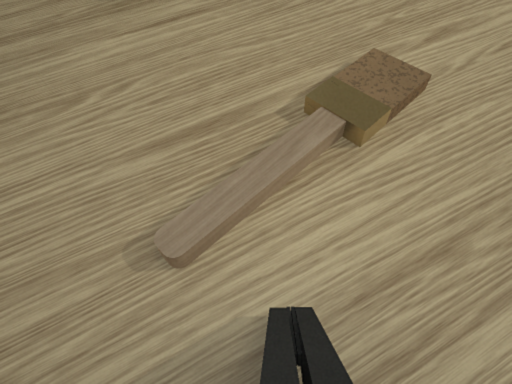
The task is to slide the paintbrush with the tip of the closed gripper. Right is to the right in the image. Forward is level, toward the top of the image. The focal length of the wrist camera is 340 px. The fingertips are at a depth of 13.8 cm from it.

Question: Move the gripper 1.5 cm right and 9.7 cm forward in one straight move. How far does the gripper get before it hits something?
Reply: About 7.1 cm
